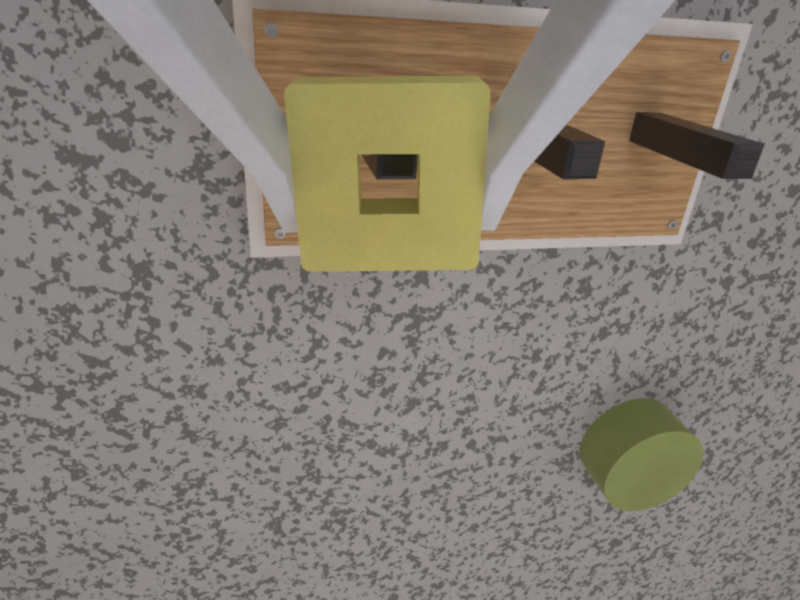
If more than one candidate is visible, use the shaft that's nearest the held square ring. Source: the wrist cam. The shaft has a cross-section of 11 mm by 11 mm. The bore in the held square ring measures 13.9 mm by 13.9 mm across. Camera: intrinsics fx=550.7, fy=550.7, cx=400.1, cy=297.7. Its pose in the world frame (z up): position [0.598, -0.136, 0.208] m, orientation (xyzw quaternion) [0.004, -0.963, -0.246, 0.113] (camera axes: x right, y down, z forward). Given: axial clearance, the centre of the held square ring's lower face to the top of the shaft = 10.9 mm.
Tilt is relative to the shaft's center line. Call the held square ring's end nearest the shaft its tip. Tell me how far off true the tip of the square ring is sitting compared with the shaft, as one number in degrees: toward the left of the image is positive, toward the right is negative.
-12°

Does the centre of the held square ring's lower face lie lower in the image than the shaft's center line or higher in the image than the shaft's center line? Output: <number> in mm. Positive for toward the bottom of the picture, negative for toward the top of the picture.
-0.6

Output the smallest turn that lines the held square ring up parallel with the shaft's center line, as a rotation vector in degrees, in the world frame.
[1, -12, 0]

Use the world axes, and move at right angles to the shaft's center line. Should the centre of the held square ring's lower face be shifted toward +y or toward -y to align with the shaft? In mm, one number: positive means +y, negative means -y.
0.3

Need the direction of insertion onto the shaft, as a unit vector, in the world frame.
[0.00, 0.00, -1.00]

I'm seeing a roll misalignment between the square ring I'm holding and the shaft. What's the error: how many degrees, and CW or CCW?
4° CCW

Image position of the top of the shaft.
(398, 160)

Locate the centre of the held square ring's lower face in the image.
(389, 170)

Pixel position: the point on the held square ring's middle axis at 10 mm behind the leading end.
(389, 183)

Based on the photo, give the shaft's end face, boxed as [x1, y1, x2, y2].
[382, 144, 415, 175]

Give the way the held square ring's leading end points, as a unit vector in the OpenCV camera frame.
[-0.02, -0.48, 0.88]

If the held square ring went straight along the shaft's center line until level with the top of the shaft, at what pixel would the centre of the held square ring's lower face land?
(380, 159)

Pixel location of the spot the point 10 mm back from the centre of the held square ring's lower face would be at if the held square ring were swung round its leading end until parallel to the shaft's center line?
(397, 182)

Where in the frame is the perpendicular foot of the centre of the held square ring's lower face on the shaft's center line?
(408, 171)
